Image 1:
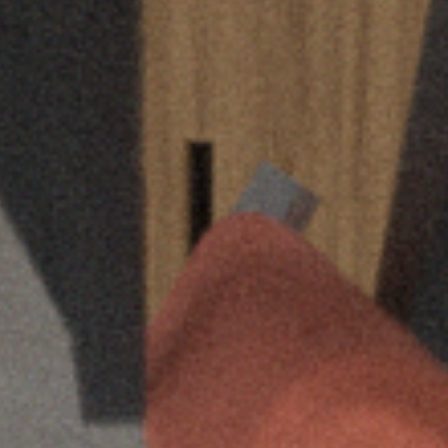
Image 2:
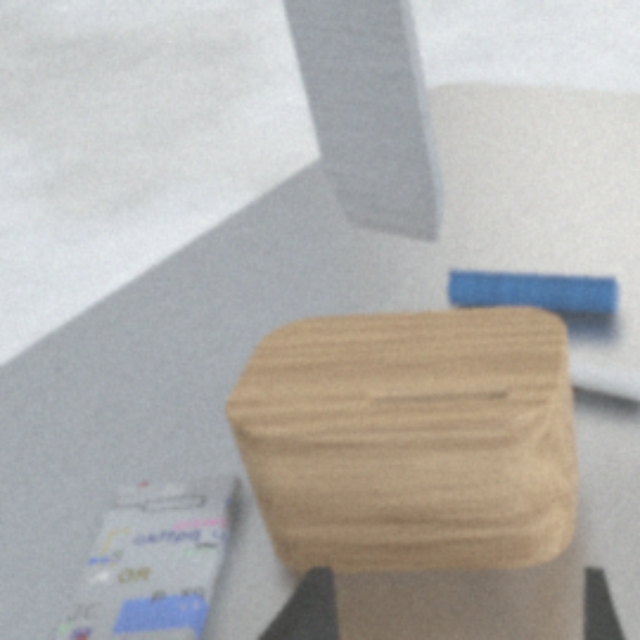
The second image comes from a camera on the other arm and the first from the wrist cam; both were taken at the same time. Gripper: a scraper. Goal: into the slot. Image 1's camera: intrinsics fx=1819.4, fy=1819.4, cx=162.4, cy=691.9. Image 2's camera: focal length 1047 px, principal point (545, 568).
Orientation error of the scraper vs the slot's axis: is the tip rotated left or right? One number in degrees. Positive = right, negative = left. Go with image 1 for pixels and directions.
-1
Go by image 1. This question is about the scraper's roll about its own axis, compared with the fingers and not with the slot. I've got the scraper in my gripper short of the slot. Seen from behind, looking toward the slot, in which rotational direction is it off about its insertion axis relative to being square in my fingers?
Clockwise
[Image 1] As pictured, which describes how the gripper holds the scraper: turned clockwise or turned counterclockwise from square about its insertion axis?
It's held turned clockwise from square.
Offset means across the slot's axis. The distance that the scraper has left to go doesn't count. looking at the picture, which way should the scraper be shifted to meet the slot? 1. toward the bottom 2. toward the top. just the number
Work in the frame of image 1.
1
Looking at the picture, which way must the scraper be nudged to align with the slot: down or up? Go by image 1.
Down
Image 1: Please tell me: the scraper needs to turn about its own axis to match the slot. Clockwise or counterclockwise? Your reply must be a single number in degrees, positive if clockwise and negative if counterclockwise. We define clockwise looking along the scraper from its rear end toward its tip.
-31
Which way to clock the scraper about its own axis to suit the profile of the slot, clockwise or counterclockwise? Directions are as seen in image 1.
Counterclockwise
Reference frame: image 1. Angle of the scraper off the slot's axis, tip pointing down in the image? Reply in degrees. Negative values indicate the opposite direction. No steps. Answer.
1
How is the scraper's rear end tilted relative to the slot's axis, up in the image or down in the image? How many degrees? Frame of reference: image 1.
Up, 1 degree
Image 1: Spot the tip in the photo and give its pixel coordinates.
(209, 255)
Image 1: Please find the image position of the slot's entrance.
(201, 242)
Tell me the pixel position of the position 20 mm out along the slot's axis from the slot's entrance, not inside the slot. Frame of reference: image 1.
(205, 260)
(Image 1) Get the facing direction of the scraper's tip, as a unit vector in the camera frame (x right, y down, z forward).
[-0.02, -0.33, 0.95]
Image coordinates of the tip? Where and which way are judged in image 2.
(394, 233)
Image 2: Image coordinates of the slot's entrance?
(436, 394)
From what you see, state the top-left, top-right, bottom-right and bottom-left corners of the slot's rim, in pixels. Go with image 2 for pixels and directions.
(371, 392), (504, 387), (502, 397), (368, 402)
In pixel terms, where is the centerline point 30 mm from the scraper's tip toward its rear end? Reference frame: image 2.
(353, 43)
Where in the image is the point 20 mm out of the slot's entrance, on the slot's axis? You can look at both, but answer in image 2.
(418, 299)
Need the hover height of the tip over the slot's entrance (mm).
32.5 mm
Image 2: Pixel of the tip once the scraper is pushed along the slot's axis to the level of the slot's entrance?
(426, 395)
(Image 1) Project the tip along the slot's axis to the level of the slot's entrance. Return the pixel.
(201, 226)
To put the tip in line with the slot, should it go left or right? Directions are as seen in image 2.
Right
